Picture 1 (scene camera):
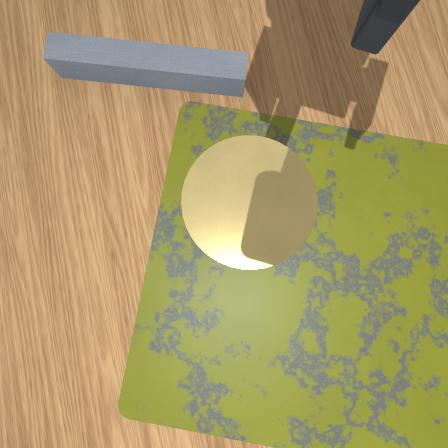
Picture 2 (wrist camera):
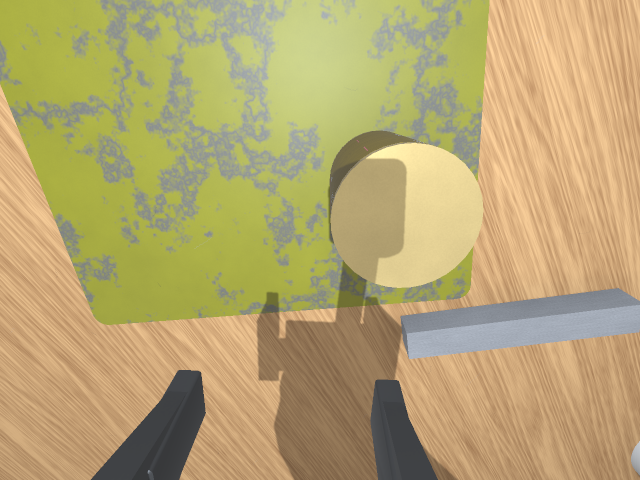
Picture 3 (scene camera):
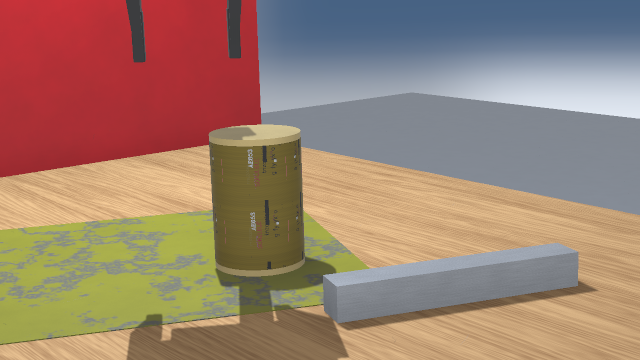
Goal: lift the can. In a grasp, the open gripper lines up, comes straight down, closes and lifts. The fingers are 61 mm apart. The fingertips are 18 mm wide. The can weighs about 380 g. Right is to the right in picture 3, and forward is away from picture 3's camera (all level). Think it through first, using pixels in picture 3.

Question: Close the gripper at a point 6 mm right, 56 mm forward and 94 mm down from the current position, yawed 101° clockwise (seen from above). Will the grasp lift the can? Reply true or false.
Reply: Open fingertips: (203, 175) and (216, 160)
Their height above the table: 81 mm
Way in: clear.
The fingers overlap it by 29 mm from their tips.
They meet a corner or a slope.
That's too steep for friction to hold.
Answer: false
